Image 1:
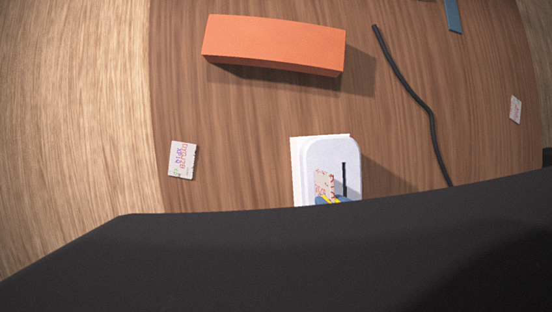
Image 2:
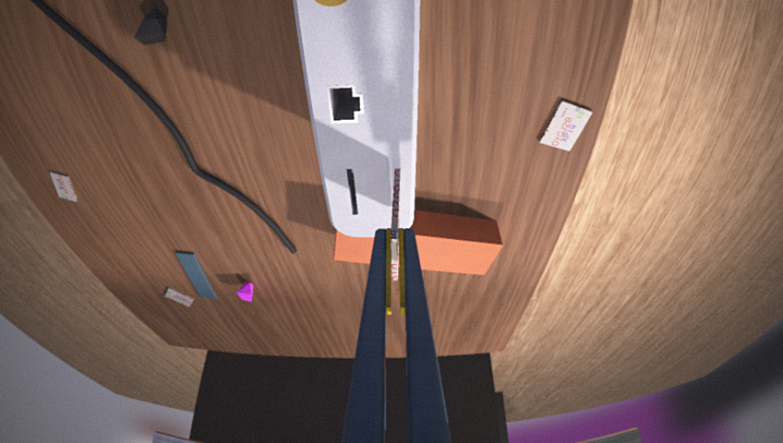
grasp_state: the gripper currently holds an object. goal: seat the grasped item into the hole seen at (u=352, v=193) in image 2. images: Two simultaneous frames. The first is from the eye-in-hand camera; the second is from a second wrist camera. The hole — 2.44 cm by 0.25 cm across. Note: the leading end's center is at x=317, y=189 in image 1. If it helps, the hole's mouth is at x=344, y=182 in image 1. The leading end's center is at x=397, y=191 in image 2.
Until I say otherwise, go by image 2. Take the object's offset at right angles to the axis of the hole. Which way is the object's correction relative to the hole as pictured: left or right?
Left
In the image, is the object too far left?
No
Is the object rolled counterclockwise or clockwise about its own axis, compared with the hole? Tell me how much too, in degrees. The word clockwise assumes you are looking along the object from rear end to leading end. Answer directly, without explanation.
clockwise, 0.2°
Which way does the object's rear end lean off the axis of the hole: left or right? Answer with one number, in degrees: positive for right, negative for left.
-2.6
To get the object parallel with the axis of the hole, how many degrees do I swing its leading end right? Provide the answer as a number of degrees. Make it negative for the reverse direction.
-2.6
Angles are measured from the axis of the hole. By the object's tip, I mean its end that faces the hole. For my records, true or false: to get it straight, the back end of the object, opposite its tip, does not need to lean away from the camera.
True
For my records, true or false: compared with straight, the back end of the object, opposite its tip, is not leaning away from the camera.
False
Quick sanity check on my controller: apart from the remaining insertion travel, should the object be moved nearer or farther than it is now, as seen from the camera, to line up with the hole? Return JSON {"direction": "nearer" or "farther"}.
{"direction": "farther"}
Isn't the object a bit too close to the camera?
Yes
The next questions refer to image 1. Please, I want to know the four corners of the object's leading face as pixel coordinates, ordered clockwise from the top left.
x=314, y=169, x=317, y=168, x=319, y=209, x=316, y=209
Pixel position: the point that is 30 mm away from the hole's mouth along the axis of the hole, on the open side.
x=362, y=192
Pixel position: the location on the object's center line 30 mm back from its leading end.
x=331, y=199
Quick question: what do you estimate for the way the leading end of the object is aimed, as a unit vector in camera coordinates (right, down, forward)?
[-0.07, -0.04, 1.00]
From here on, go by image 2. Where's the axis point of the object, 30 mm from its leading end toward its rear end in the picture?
x=394, y=256
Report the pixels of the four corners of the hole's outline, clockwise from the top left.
x=346, y=169, x=353, y=168, x=358, y=214, x=352, y=214
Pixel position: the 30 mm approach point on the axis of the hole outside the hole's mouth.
x=346, y=254
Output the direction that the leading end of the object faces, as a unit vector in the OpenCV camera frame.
[0.05, -0.76, 0.65]
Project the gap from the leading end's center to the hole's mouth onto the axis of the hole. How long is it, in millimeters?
2.1 mm
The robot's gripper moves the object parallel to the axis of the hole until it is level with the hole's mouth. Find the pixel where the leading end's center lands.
x=397, y=188
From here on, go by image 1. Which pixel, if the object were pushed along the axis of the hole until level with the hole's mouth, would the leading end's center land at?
x=316, y=188
